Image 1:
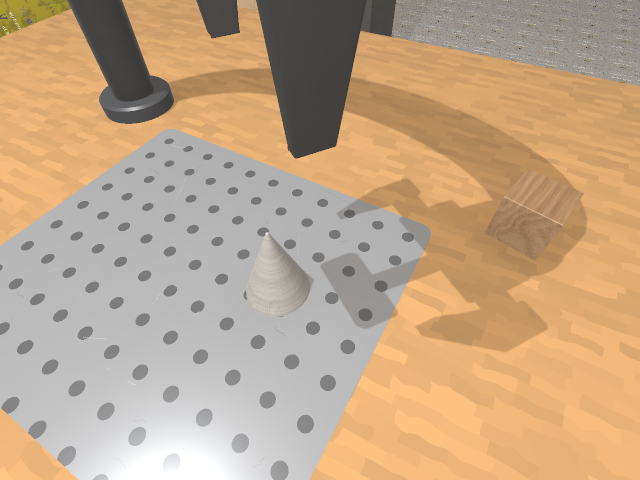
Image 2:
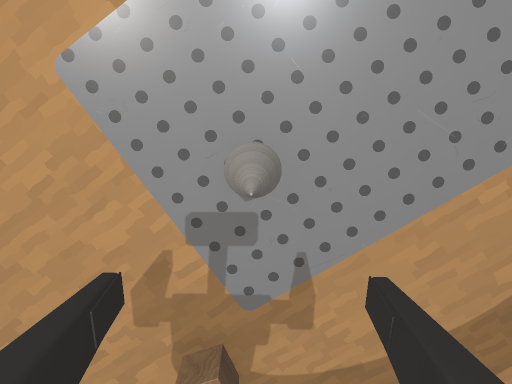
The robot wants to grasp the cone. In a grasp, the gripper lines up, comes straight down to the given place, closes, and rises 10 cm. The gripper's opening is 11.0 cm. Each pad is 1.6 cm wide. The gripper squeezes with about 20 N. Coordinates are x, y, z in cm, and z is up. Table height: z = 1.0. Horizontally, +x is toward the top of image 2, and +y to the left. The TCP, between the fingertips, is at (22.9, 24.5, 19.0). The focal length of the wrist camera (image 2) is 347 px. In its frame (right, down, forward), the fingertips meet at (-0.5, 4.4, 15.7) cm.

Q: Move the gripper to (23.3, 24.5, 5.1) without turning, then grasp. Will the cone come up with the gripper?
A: Yes.
